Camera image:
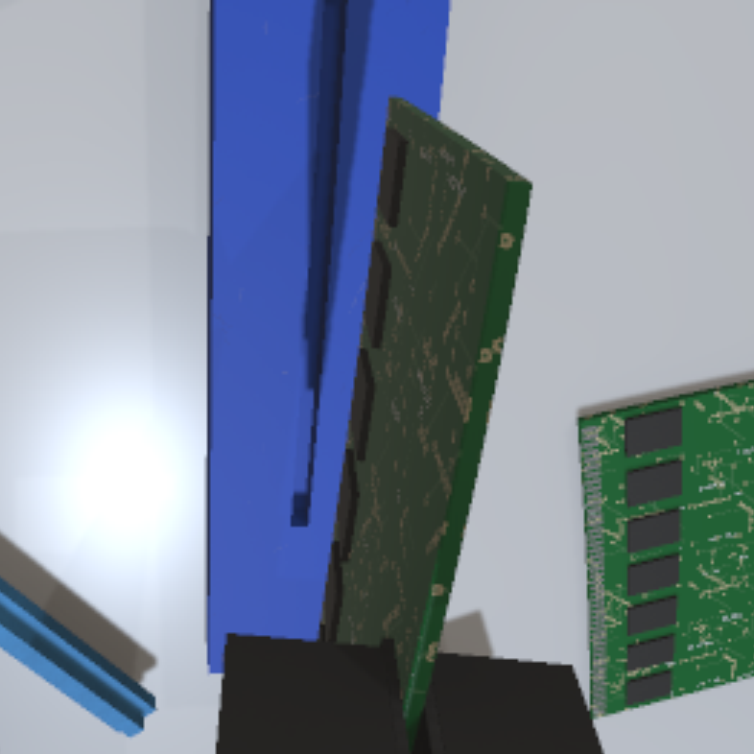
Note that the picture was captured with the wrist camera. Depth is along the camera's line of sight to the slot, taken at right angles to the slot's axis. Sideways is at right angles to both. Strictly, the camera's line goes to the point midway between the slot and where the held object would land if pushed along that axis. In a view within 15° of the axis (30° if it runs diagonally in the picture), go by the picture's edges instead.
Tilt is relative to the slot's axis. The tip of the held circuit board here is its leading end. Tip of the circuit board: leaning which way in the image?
Right
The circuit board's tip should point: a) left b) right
a
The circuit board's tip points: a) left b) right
b
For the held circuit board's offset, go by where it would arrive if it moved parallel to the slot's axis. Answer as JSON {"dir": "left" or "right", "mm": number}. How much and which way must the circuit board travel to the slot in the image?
{"dir": "right", "mm": 2.7}
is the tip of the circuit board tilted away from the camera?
yes
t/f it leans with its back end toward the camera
true
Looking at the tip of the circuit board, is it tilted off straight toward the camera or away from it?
Away
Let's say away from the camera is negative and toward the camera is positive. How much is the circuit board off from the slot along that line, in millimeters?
-8.2 mm
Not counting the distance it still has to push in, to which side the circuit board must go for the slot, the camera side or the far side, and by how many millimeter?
To the camera side, 8.2 mm.
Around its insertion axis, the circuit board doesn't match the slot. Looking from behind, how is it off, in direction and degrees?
Clockwise by 3°
